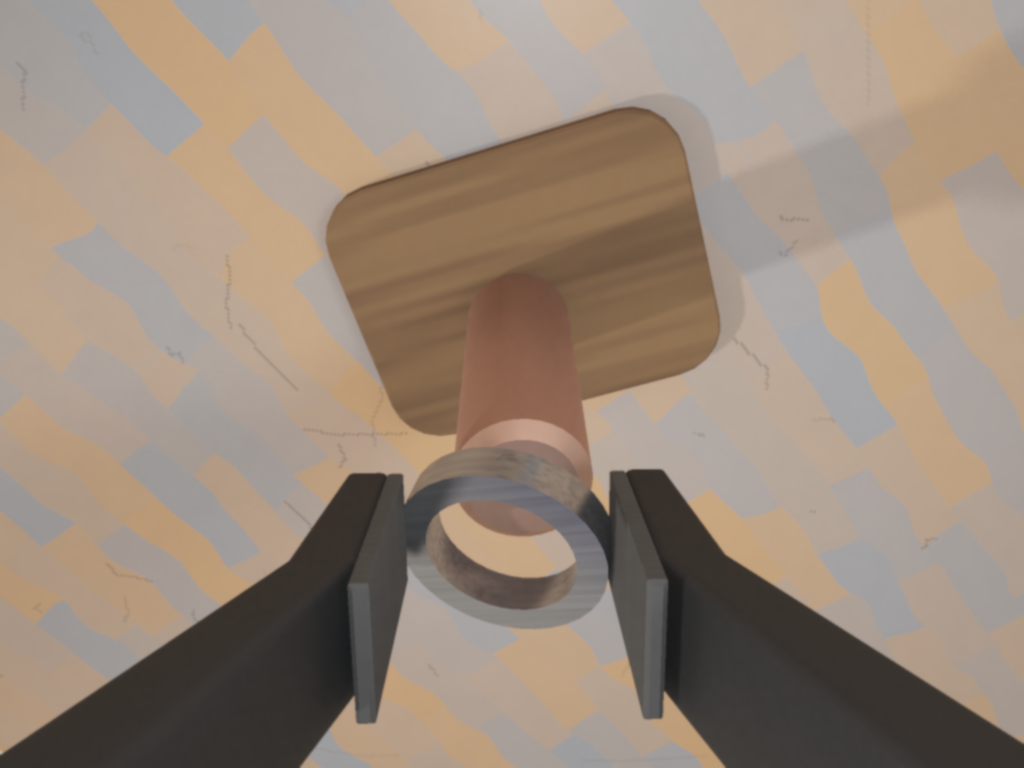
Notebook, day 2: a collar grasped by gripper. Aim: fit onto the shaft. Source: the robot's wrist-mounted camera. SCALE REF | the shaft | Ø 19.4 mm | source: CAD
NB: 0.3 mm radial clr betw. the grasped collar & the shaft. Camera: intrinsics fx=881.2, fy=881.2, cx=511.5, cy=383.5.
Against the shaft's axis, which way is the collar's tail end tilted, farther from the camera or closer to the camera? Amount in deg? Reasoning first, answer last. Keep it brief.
Leading end at (511, 525)
10 mm back along its center line: (491, 583)
If it were straight, that would be at (511, 575)
The difference has a component of 10.2 px farther from the camera
At about 6.31 px/mm, that's 10.2 / 6.31 = 1.6 mm
Its tail end leans asin(1.6 / 10) = 9° that way, so its leading end points closer to the camera
Final answer: farther, 9 degrees
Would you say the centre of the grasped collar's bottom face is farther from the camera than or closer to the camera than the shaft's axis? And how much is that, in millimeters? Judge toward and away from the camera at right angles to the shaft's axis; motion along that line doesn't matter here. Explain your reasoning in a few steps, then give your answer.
Leading end at (511, 525), shaft at (522, 488)
Gap along the axis ≈ 4.3 mm
Pushed straight on, it lands at (511, 507)
Its miss has a component of 18.7 px farther from the camera
Scale that way ≈ 6.03 px/mm
Offset = 18.7 / 6.03 = 3.1 mm
Final answer: farther, 3.1 mm
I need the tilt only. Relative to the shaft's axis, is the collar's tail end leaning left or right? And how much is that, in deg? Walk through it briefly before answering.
Leading end at (511, 525)
10 mm back along its center line: (491, 583)
If it were straight, that would be at (511, 575)
The difference has a component of 20.5 px left
At about 8.07 px/mm, that's 20.5 / 8.07 = 2.5 mm
Its tail end leans asin(2.5 / 10) = 14° that way, so its leading end points right
Final answer: left, 14 degrees
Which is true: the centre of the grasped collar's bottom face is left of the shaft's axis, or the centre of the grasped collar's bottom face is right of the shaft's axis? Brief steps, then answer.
Leading end at (511, 525), shaft at (522, 488)
Gap along the axis ≈ 4.3 mm
Pushed straight on, it lands at (511, 507)
Its miss has a component of 11.9 px left
Scale that way ≈ 7.31 px/mm
Offset = 11.9 / 7.31 = 1.6 mm
Final answer: left
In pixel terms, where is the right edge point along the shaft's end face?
(579, 487)
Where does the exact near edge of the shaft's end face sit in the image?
(522, 439)
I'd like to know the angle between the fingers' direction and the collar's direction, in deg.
27 degrees
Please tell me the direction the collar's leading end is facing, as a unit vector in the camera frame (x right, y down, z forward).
[0.25, -0.59, 0.77]
